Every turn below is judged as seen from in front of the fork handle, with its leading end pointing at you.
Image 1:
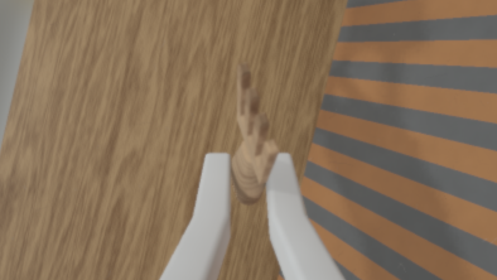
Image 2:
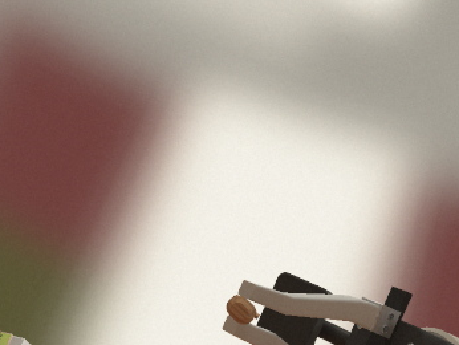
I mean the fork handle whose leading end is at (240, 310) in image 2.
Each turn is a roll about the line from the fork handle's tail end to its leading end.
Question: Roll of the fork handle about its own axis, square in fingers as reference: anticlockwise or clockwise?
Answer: clockwise
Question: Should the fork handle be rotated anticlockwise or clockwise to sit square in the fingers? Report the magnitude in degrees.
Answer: anticlockwise, 18°
